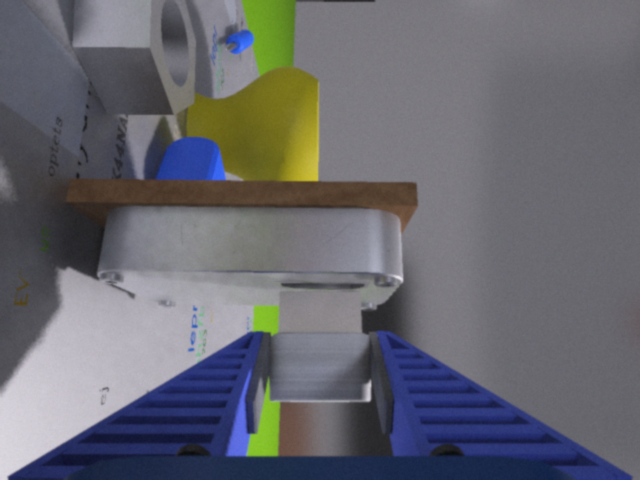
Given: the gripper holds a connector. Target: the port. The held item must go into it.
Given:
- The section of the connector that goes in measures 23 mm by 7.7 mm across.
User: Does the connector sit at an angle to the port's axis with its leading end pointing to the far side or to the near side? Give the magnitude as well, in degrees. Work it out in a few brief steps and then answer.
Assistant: If it were straight, the connector would be seen about 80° from end-on
It's seen about 75° from end-on
Its rear end leans 80 - 75 = 5° to the near side, so its leading end points to the far side
Answer: 5° to the far side

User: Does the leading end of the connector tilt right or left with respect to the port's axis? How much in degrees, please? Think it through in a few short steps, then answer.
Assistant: Leading end at x=319, y=294
20 mm back along its center line: x=319, y=365
If it were straight, that would be at x=319, y=365
The difference has a component of 0.9 px right
At about 3.6 px/mm, that's 0.9 / 3.6 = 0.2 mm
Its rear end leans asin(0.2 / 20) = 1° that way, so its leading end points left
Answer: 1° left

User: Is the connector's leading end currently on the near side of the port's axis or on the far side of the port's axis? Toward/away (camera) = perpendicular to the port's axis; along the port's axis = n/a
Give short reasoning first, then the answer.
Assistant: Leading end at x=319, y=294, port at x=322, y=286
Gap along the axis ≈ 1.6 mm
Pushed straight in, it lands at x=320, y=289
Its miss has a component of 3.4 px to the far side
Scale that way ≈ 0.69 px/mm
Offset = 3.4 / 0.69 = 4.9 mm
Answer: far side
